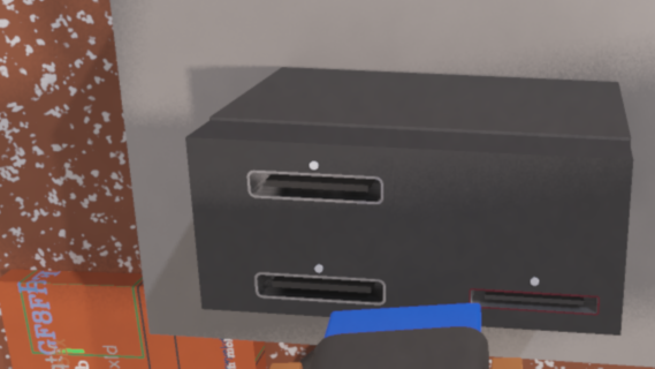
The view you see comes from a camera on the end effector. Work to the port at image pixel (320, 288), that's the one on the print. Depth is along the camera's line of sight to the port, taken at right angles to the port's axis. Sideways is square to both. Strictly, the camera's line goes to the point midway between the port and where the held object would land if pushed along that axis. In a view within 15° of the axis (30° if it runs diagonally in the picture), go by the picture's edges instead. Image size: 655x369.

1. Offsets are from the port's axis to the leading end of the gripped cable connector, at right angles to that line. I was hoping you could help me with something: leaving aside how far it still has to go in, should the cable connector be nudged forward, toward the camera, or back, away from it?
back

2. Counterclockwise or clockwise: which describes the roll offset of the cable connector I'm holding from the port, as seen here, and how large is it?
Counterclockwise, 3°.

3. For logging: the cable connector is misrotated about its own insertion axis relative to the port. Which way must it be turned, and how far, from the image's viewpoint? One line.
clockwise 3 degrees

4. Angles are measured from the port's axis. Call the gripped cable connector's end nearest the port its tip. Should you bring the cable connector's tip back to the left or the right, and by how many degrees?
The right, 8°

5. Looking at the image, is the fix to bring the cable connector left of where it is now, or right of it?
The fix is to bring it left.
